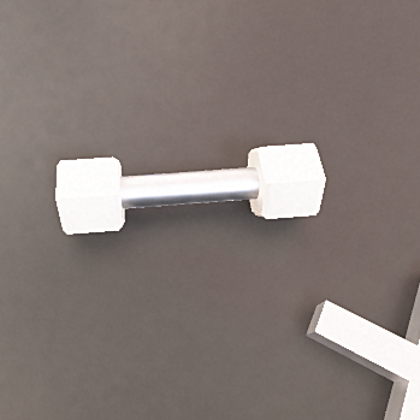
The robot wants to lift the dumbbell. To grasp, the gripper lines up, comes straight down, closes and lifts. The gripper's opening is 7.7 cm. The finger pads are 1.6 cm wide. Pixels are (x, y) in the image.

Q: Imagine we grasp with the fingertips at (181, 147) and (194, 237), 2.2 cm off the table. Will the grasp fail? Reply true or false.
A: false
